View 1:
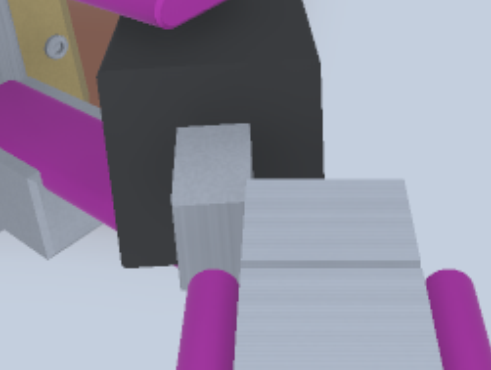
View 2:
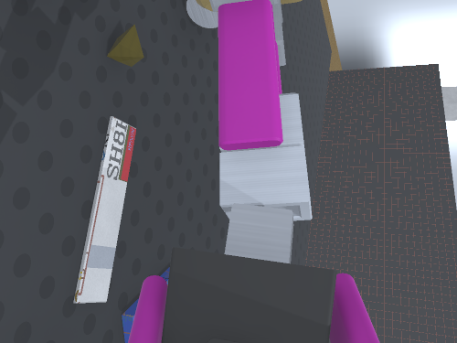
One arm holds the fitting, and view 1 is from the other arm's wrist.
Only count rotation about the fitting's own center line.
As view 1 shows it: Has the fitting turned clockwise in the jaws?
Yes

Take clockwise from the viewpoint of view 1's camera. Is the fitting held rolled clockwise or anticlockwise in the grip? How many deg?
Clockwise, 8°
